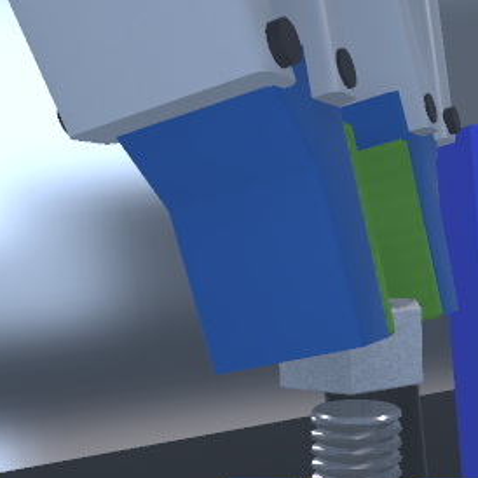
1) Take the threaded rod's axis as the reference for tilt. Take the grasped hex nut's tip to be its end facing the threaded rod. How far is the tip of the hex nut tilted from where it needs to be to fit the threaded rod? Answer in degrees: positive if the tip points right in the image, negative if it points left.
+2°
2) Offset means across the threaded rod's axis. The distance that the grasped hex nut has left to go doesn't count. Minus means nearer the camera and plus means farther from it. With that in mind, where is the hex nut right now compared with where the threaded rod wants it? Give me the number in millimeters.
+12 mm
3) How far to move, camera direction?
12 mm toward the camera.
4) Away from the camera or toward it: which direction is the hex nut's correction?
Toward the camera.
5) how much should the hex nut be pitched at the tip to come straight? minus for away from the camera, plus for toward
+2°
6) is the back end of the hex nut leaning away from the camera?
no
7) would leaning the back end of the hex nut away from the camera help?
yes
